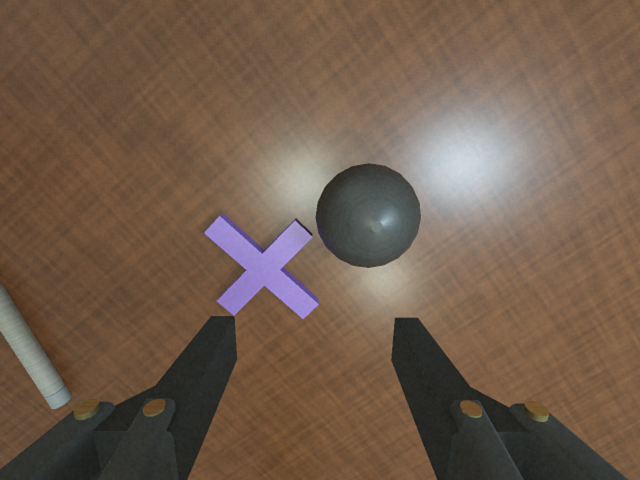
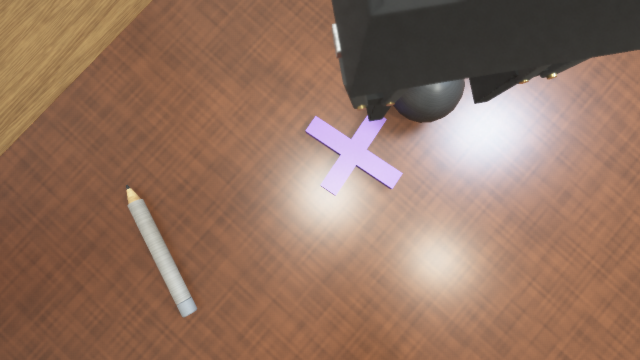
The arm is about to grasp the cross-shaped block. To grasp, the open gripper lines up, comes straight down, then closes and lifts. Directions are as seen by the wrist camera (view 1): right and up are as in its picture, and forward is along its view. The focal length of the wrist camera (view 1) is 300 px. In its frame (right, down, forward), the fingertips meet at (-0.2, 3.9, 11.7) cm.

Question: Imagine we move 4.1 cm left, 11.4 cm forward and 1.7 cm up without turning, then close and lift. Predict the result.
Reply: It's held firmly, and lifts cleanly.

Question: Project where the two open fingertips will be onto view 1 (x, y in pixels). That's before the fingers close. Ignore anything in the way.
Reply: (223, 267) and (303, 268)

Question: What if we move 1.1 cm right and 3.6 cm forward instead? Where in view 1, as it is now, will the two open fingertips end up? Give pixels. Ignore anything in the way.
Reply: (277, 315) and (396, 316)

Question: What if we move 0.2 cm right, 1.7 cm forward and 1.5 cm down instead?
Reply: (250, 358) and (387, 359)
